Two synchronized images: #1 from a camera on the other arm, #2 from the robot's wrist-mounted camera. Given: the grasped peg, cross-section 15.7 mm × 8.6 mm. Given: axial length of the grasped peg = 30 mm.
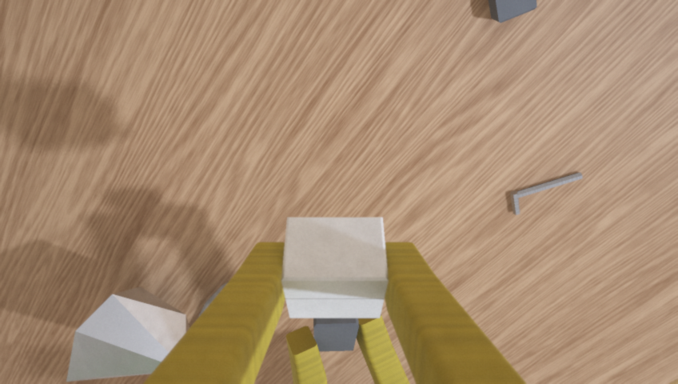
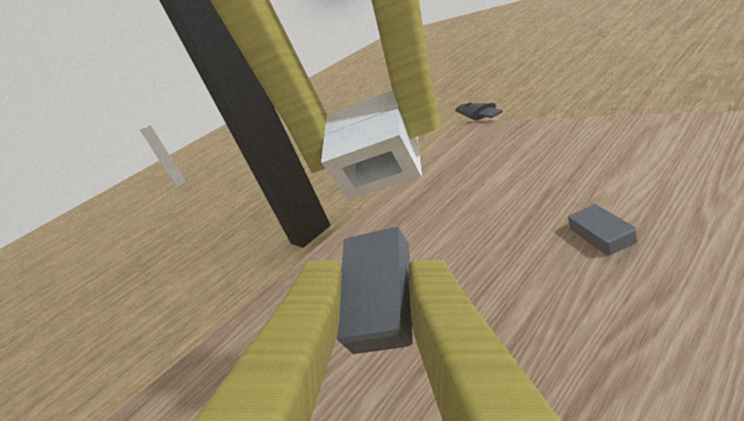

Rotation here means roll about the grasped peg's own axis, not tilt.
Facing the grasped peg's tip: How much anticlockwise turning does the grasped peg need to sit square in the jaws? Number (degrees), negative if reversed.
22
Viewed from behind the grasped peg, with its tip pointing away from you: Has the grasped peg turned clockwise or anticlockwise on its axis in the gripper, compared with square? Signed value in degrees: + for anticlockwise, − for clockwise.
22
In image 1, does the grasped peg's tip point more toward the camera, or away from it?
Toward
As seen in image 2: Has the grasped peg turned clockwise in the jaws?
No
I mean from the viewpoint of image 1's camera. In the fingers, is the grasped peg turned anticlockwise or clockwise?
Clockwise
